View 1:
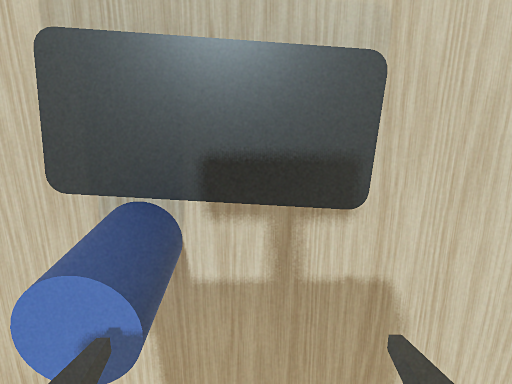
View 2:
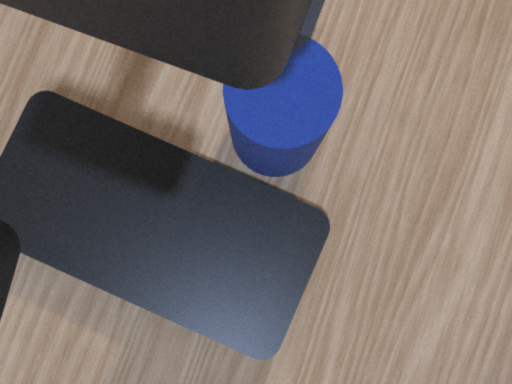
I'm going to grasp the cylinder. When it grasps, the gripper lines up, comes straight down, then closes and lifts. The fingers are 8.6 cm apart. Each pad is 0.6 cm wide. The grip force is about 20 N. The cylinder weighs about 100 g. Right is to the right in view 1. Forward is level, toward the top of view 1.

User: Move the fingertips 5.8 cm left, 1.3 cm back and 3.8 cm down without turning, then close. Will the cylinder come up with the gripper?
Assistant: Yes.
